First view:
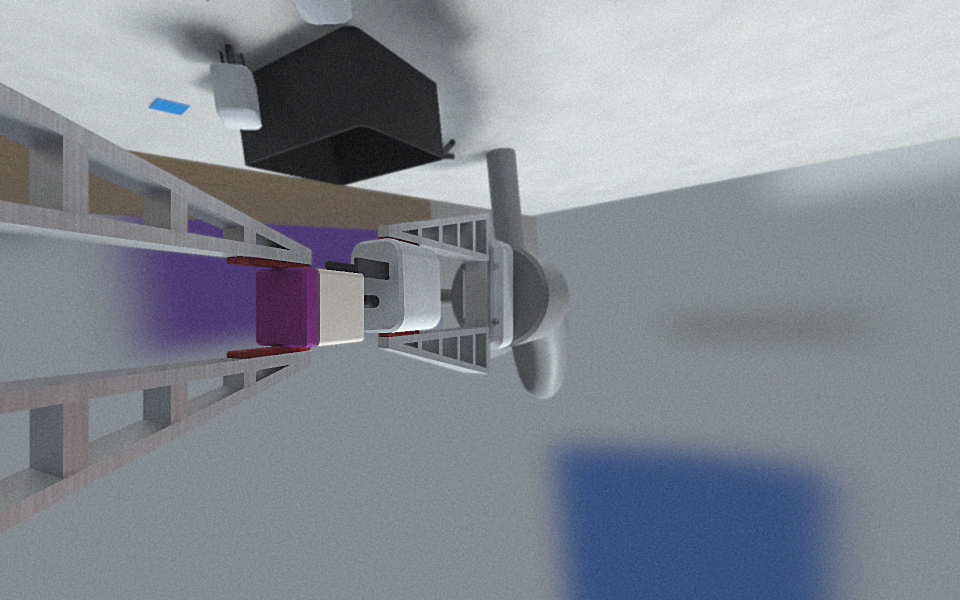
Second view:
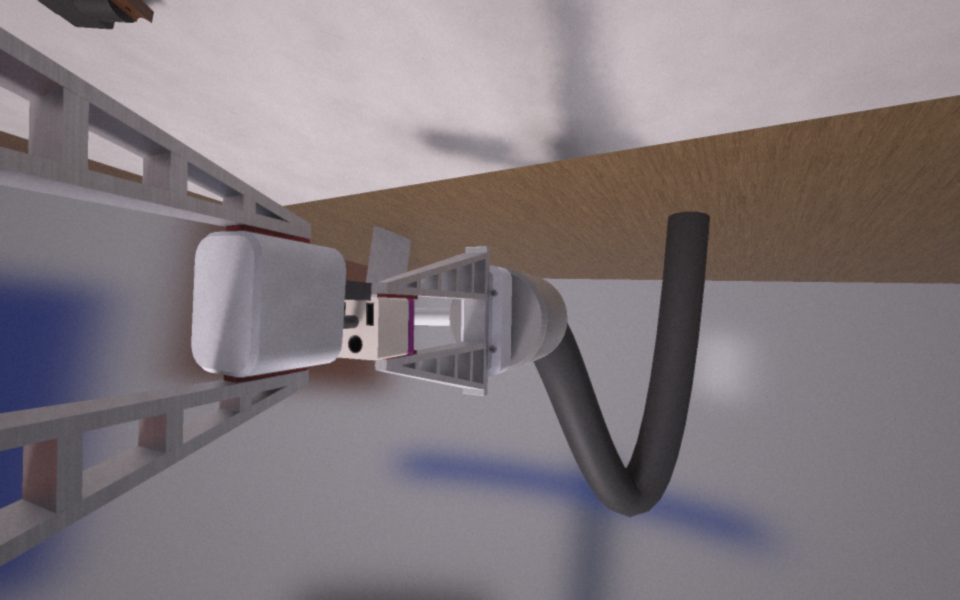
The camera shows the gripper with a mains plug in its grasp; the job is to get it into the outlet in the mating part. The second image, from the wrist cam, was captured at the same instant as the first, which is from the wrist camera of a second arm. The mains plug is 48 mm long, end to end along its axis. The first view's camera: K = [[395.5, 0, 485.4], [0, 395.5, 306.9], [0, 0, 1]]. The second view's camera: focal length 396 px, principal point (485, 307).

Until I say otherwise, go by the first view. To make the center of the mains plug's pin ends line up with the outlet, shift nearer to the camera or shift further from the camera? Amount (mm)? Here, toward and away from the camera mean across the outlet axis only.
0.7 mm nearer
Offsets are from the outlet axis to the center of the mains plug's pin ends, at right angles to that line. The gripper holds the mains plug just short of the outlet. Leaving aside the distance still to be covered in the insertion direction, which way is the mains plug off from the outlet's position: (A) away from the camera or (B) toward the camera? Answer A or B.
A
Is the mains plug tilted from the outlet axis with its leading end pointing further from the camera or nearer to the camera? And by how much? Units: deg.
0°
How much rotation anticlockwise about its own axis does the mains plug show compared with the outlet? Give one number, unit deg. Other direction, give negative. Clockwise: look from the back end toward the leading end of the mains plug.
-2
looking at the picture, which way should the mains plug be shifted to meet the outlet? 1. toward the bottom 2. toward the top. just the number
1
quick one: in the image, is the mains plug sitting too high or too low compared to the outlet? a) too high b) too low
a
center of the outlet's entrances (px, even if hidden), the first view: (340, 307)
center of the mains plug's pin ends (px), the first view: (340, 283)
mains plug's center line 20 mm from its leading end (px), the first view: (378, 286)
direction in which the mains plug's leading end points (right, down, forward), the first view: [-0.39, 0.00, -0.92]
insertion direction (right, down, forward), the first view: [-0.39, 0.00, -0.92]
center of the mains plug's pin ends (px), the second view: (355, 305)
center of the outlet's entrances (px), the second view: (355, 327)
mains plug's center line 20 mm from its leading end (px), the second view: (311, 304)
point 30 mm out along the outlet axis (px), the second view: (284, 332)
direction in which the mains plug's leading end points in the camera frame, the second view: [0.38, 0.01, 0.92]
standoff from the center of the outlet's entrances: 0.7 mm
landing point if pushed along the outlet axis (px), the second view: (356, 305)
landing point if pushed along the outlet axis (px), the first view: (339, 283)
